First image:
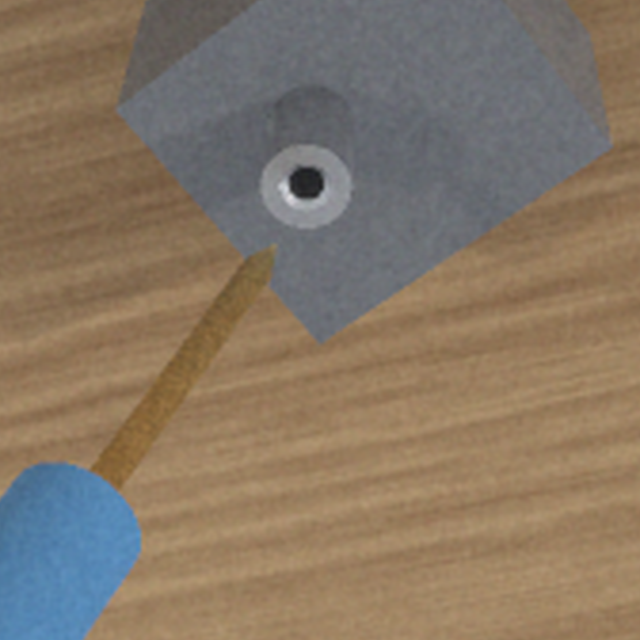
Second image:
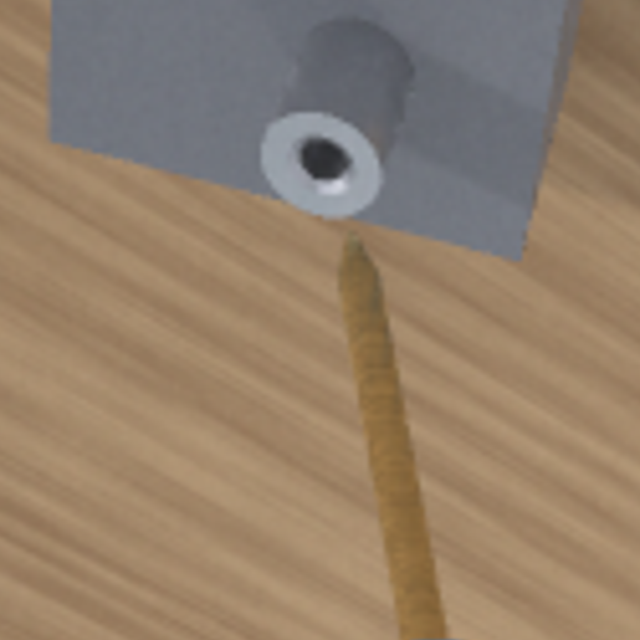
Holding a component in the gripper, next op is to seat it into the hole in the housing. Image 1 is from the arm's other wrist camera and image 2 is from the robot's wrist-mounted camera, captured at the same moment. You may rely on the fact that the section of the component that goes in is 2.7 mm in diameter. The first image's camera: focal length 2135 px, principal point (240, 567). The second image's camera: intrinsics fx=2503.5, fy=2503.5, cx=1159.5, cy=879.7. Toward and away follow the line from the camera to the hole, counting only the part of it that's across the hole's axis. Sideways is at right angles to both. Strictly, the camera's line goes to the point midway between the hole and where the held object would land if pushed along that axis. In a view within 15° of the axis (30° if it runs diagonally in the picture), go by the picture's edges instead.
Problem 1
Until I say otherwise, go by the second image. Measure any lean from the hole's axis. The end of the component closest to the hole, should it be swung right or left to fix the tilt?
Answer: It should be swung right.

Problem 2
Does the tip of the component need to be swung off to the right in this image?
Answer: Yes.

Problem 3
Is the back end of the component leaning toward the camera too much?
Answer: No

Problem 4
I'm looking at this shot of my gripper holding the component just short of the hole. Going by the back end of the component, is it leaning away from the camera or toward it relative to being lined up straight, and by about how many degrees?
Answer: Away from the camera, 3.8°

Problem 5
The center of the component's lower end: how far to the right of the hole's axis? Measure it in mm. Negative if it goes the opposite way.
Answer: 3.1
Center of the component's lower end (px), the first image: (274, 245)
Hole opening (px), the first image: (306, 187)
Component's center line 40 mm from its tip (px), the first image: (68, 530)
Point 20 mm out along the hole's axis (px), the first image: (297, 295)
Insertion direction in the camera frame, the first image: [0.06, -0.57, 0.82]
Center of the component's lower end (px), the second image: (350, 232)
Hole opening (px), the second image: (321, 165)
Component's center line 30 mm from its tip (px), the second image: (414, 582)
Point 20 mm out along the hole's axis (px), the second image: (257, 334)
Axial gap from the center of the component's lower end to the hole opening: 7.1 mm
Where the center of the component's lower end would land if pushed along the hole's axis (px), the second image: (370, 176)
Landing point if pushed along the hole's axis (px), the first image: (278, 209)
